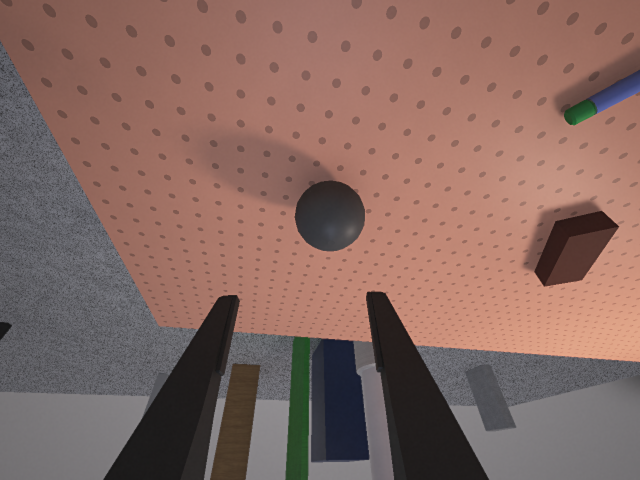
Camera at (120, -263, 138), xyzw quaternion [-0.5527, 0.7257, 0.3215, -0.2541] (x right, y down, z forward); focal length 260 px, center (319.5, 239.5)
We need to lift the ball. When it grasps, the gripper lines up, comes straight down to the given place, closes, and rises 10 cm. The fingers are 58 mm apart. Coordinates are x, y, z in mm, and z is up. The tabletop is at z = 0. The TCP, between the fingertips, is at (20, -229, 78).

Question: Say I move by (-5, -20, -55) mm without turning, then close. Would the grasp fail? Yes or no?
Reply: No
